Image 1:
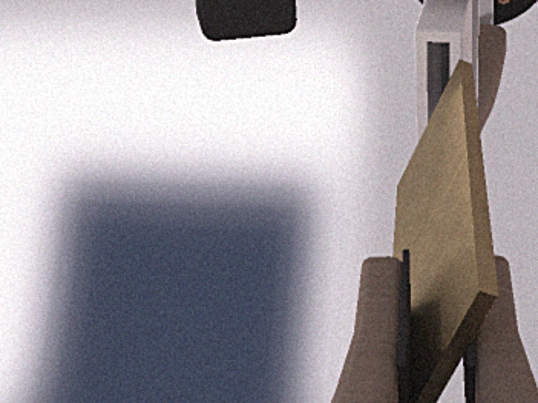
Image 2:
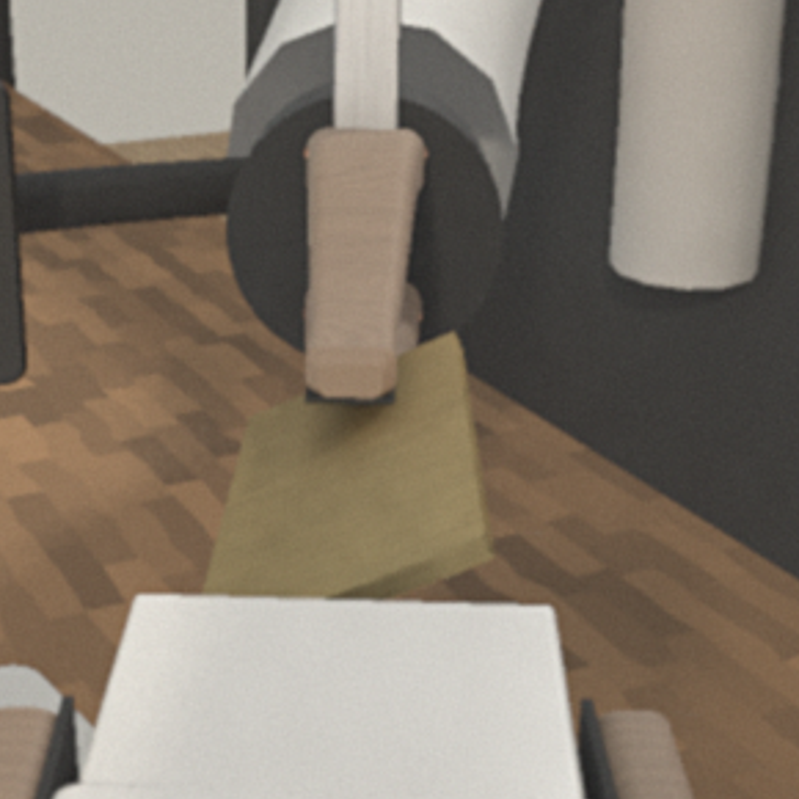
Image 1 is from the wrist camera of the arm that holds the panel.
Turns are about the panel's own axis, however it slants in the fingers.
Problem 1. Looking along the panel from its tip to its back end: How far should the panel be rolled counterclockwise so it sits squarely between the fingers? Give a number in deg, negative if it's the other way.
-24

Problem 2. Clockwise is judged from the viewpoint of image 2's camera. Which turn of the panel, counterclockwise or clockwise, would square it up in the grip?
clockwise
